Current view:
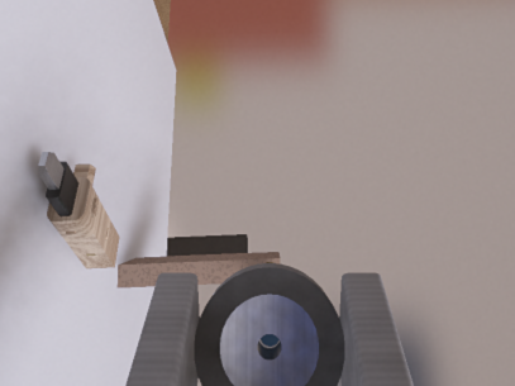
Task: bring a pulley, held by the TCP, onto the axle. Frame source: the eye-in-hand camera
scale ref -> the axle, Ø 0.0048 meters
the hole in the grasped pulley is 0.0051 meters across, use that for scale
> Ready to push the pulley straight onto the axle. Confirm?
Yes. It's lined up and straight, so guide it straight on.
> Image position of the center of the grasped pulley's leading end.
(269, 335)
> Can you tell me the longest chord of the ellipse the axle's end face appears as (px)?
22
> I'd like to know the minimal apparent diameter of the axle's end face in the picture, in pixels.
20
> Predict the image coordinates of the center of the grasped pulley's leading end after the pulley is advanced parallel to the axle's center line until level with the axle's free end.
(269, 333)
